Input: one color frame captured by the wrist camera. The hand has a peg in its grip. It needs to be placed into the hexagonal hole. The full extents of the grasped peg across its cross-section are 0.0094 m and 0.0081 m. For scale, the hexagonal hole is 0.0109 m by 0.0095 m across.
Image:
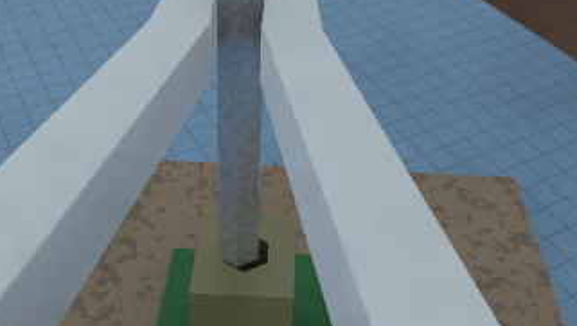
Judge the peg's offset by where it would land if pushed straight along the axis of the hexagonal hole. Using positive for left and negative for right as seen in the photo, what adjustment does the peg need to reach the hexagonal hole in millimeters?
-1.4 mm
